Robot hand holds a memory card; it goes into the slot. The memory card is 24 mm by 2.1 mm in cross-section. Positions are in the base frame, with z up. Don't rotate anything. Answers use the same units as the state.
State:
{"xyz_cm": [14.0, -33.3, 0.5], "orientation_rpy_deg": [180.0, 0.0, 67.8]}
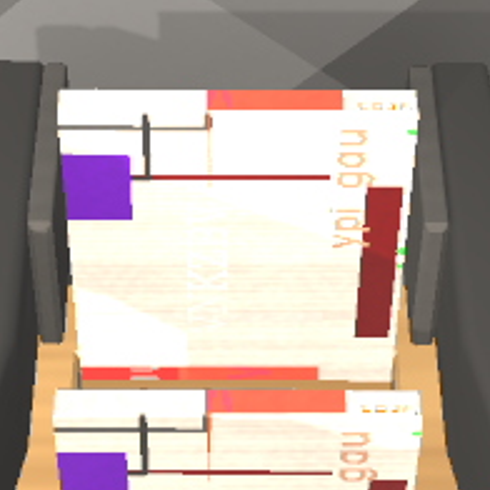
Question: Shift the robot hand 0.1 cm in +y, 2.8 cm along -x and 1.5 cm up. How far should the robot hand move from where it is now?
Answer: [-2.8, 0.1, 1.5]
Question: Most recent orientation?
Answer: [180.0, 0.0, 67.8]
